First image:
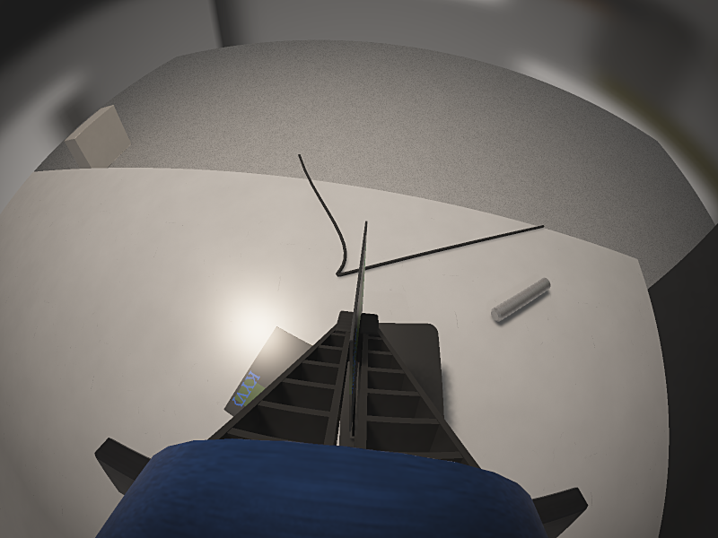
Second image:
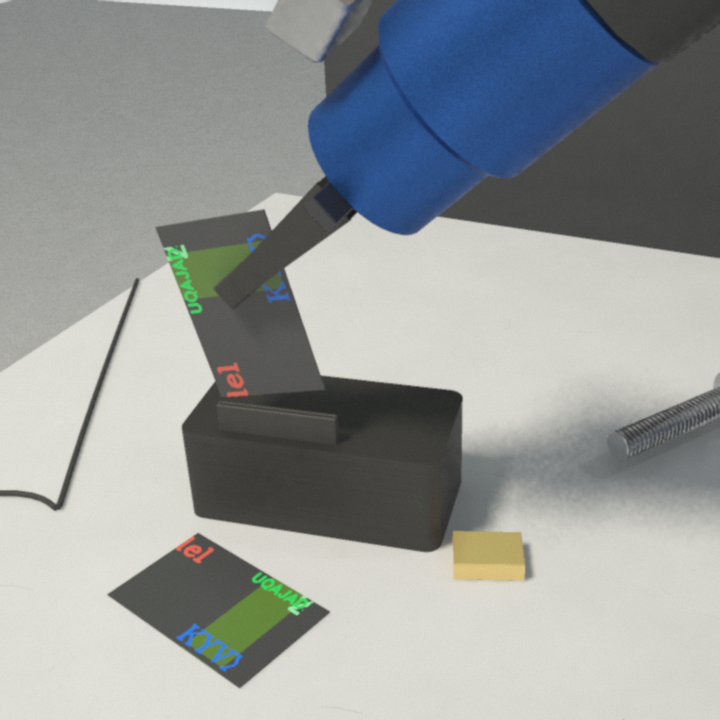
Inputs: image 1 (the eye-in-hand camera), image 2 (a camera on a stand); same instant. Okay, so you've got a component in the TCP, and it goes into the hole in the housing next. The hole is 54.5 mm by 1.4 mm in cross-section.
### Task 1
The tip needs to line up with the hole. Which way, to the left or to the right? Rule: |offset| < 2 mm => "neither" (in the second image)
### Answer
neither
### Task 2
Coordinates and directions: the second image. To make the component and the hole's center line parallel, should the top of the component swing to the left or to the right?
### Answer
right
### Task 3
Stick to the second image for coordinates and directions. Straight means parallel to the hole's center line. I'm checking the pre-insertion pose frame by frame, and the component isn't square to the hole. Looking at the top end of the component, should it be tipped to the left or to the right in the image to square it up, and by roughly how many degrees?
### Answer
To the right, about 13°
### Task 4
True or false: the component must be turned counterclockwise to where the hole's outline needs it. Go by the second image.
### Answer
True
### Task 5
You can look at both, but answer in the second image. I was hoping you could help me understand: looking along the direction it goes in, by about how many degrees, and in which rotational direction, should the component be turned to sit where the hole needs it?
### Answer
4° counterclockwise
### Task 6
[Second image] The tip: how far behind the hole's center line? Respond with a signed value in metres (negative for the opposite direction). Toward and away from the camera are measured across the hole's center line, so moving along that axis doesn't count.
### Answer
0.0005
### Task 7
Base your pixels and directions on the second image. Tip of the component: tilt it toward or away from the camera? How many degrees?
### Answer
Away, 5°
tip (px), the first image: (355, 384)
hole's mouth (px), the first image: (354, 389)
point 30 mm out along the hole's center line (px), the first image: (355, 379)
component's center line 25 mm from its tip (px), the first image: (356, 363)
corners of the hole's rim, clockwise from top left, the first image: (355, 346), (357, 346), (354, 434), (352, 434)
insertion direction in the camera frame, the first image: [-0.03, 0.55, 0.84]
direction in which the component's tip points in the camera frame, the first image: [-0.03, 0.73, 0.68]
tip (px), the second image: (272, 393)
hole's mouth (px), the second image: (276, 409)
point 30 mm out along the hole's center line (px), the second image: (270, 352)
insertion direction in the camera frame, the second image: [0.04, 0.87, 0.50]
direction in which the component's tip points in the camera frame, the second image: [0.27, 0.86, 0.42]
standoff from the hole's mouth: 0.0086 m
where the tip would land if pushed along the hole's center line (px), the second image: (273, 409)
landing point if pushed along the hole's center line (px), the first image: (355, 387)
